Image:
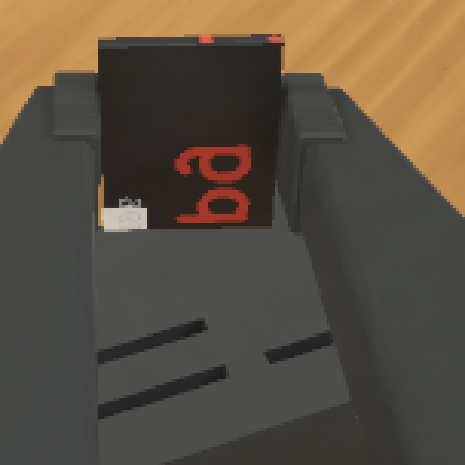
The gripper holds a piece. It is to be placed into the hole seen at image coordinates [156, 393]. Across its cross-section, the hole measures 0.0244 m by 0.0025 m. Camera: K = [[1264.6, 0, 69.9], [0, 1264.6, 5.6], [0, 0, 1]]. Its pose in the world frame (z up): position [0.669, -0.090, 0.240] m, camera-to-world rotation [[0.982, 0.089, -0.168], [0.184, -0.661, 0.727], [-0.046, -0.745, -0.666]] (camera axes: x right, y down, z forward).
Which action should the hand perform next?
Swing the piece's upper end 10 deg nearer to the camera, pivoting on its bottom. Turn it 19 deg anticlockwise, as seen from its upper end. Move the piece 4.3 mm to the left and 6.3 mm nearer to the camera. Then guide it straight in.
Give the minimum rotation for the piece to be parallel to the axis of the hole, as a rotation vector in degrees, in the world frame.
[9, 1, 0]
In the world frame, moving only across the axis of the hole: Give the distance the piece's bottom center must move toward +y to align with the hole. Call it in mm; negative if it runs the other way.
-6.7
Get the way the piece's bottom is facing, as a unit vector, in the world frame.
[0.02, -0.16, -0.99]
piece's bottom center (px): (187, 225)
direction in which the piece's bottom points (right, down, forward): [0.04, 0.85, 0.53]
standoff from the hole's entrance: 34.5 mm
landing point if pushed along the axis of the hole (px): (184, 359)
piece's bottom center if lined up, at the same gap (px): (156, 260)
